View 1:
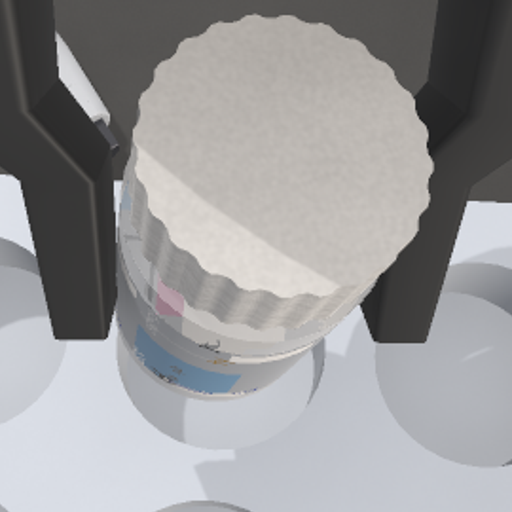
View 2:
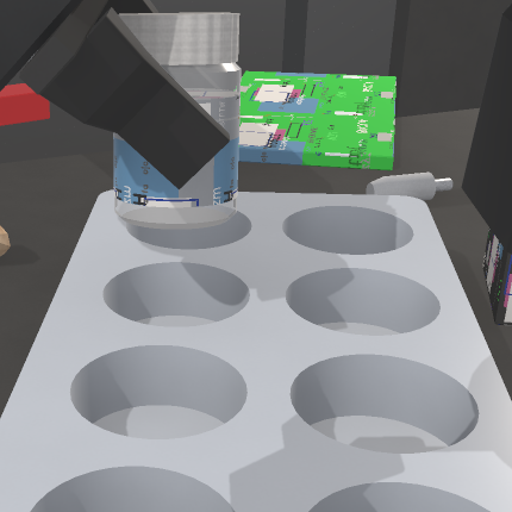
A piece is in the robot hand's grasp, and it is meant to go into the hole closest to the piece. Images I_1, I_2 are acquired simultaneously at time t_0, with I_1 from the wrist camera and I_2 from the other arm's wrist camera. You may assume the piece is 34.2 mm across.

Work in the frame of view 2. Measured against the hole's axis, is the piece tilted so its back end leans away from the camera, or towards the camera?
away
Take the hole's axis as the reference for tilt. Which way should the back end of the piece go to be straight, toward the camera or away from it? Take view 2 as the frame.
Toward the camera, by 9°.
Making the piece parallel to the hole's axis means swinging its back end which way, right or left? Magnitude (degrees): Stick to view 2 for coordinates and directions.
0 deg
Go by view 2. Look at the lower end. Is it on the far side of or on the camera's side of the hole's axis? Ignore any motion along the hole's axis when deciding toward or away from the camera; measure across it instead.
camera's side
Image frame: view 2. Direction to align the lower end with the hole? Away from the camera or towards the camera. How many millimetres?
away, 2 mm
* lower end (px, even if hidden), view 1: (211, 307)
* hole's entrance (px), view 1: (220, 346)
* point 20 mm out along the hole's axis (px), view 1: (220, 317)
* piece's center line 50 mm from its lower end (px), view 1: (277, 170)
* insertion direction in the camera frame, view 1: [0.01, 0.19, 0.98]
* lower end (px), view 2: (175, 216)
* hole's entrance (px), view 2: (176, 292)
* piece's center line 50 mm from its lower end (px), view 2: (177, 30)
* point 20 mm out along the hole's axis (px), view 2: (176, 229)
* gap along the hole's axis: 24 mm
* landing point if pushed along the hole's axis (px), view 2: (174, 294)
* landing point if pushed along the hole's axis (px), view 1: (212, 344)
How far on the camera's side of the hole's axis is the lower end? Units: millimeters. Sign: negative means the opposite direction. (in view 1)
0
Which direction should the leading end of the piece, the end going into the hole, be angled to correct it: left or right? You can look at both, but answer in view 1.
right
